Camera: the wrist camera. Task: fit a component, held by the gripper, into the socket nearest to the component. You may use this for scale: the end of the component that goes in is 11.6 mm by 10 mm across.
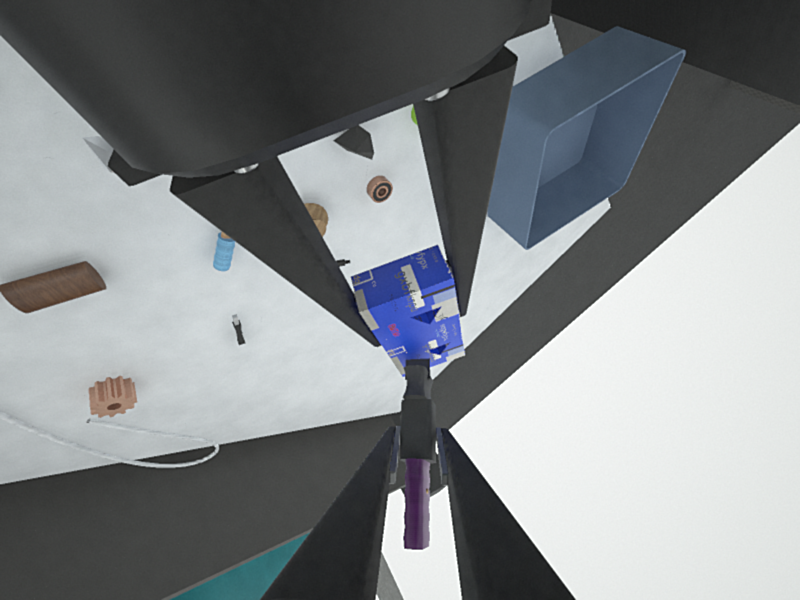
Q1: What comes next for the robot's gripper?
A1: Swing the component's tail end 18° right, pivoting on its tip. Roll it 2° clockwise, as seen from its tail end. Move the component 10.1 mm right and 0.7 mm closer to the camera. Then slide it straight in.

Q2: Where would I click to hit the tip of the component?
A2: [419, 361]

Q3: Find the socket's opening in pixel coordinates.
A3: [438, 349]

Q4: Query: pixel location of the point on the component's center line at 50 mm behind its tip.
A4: [417, 481]

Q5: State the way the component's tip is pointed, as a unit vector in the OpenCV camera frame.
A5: [0.04, -0.86, 0.50]

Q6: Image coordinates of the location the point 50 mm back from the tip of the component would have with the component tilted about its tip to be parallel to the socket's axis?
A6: [457, 475]

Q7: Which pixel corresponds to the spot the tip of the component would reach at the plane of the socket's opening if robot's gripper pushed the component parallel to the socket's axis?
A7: [418, 357]

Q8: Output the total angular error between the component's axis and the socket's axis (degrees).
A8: 18°
